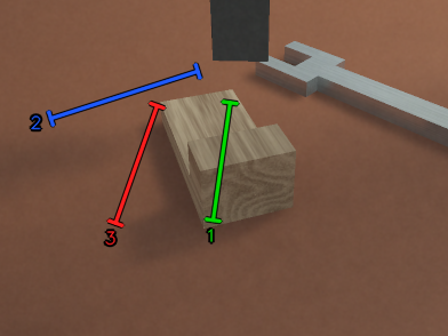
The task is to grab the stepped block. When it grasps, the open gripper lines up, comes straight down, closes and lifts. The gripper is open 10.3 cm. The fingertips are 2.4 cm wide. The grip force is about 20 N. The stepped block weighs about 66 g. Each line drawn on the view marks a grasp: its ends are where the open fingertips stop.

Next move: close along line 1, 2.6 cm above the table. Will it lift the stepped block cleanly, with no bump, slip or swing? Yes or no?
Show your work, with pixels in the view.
Open fingertips: (213, 220) and (230, 102)
Way in: clear.
The fingers overlap it by 1.2 cm from their tips.
Width at the pads: 3.4 cm
Once gripped, the pads press on it head-on.
Weight: about 66 g
Center of mass: (225, 152), 3.2 cm horizontally from the middle of where it's gripped
The pads can hold that.
Answer: Yes
